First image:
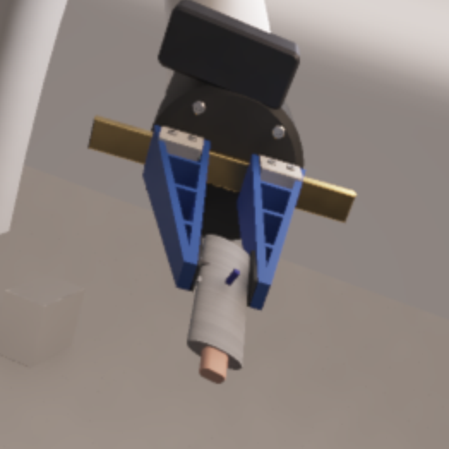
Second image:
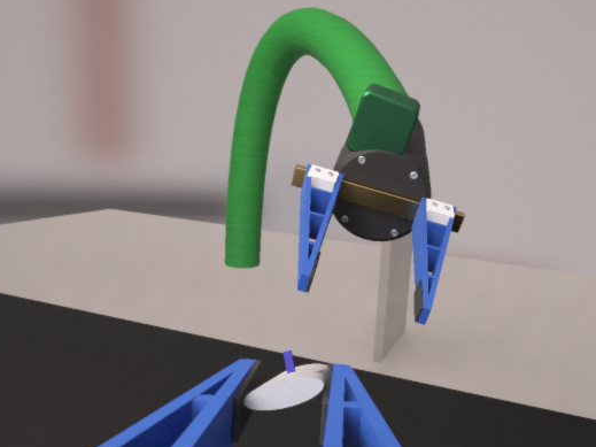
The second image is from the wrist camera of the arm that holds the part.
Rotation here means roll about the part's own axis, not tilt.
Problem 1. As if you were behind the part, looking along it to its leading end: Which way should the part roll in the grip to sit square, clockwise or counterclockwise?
Clockwise
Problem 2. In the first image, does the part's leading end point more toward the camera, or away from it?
Toward
